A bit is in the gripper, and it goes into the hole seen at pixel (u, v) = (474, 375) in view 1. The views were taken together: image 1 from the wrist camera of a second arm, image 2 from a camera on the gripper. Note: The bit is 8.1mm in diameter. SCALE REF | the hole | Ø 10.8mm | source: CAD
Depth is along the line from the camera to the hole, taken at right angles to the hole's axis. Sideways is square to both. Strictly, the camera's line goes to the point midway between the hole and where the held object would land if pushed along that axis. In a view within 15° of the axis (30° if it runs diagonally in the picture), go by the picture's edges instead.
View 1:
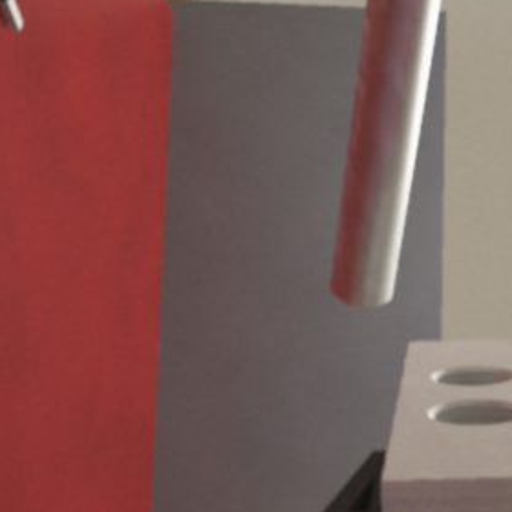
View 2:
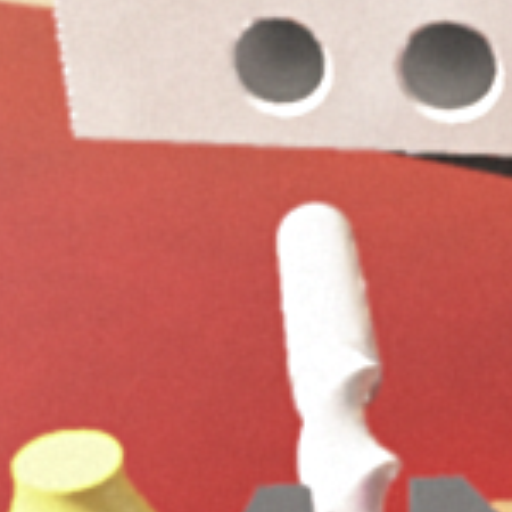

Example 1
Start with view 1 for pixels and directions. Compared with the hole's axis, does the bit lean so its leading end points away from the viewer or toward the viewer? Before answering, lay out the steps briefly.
If it were straight, the bit would be seen about 81° from end-on
It's seen about 65° from end-on
Its tail end leans 81 - 65 = 16° toward the viewer, so its leading end points away from the viewer
Answer: away
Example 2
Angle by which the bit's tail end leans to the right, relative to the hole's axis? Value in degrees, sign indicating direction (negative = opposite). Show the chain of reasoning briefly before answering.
Leading end at (359, 296)
30 mm back along its center line: (393, 66)
If it were straight, that would be at (348, 56)
The difference has a component of 46.8 px to the right
At about 8.37 px/mm, that's 46.8 / 8.37 = 5.6 mm
Its tail end leans asin(5.6 / 30) = 11° that way, so its leading end points to the left
Answer: 11
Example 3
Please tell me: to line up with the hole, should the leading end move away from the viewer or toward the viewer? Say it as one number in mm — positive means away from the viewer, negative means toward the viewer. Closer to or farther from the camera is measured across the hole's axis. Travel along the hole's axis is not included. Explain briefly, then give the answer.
View 1: leading end at (359, 296), hole at (474, 375)
View 2: leading end at (315, 238), hole at (278, 65)
Let g be the gap along the axis, d the offset away from view 1's camera, and s the offset to the right in view 1
s ≈ -15.0 mm
In view 1 it looks 10.6 mm out along the axis: 0.97 g + 0.23 d + 0.01 s = 10.6
In view 2 it looks 12.7 mm across the axis (right is positive): -0.84 d - 0.54 s = 12.7
Solving: g = 12.4 mm, d = -5.5 mm
Answer: 5.5
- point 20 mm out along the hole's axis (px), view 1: (471, 231)
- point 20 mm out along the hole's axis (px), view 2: (233, 146)
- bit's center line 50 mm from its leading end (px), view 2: (342, 416)
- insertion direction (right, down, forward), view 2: [0.20, -0.56, 0.81]
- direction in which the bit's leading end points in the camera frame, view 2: [-0.07, -0.38, 0.92]
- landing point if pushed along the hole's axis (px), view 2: (338, 185)
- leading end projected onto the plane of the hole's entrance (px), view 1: (363, 388)
